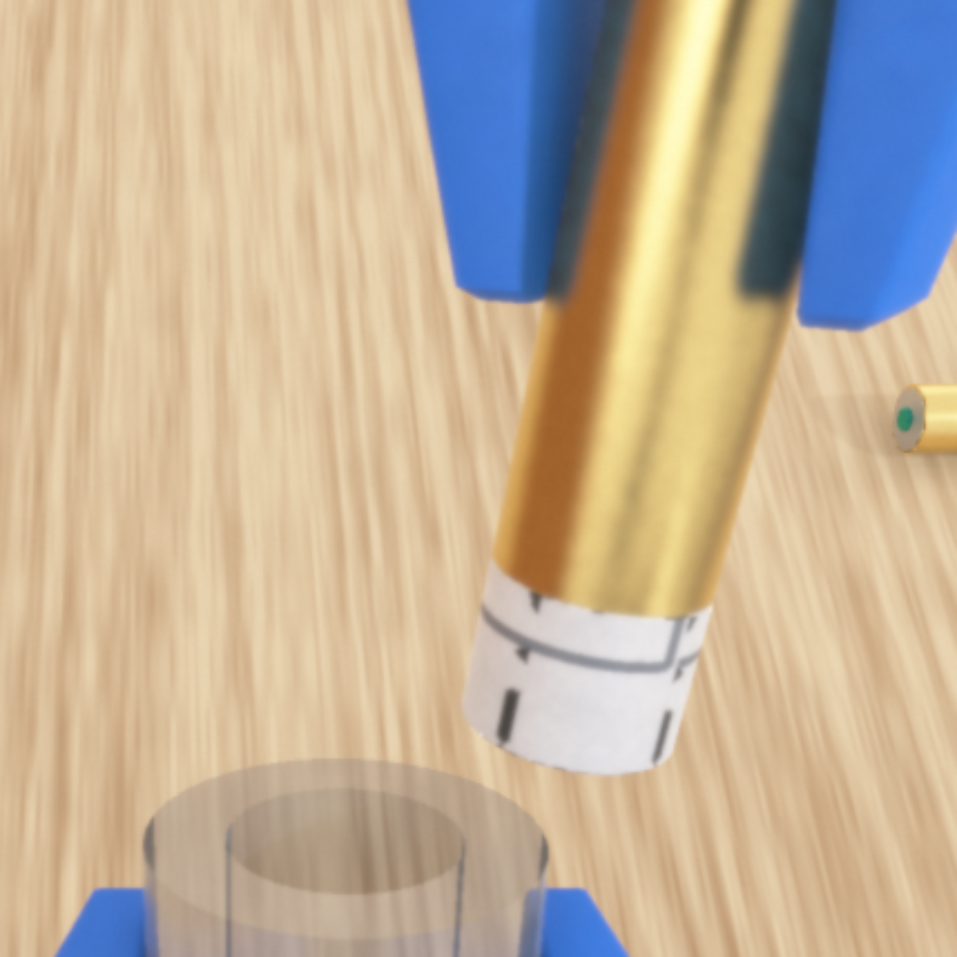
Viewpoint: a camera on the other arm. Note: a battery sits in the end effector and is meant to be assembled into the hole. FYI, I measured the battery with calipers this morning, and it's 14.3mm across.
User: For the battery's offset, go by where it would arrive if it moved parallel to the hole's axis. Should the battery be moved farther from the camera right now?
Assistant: No

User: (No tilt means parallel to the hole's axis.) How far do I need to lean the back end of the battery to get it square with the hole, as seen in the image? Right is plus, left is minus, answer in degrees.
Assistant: -7.6°

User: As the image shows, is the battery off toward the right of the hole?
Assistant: Yes

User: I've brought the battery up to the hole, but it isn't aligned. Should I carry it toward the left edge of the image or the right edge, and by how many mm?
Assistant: The left edge, 14 mm

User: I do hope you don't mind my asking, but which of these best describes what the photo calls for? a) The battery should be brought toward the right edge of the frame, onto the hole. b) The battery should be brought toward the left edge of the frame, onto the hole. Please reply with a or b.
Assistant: b

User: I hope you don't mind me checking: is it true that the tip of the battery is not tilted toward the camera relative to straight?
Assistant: Yes

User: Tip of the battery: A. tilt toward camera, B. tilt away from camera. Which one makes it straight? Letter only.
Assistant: A
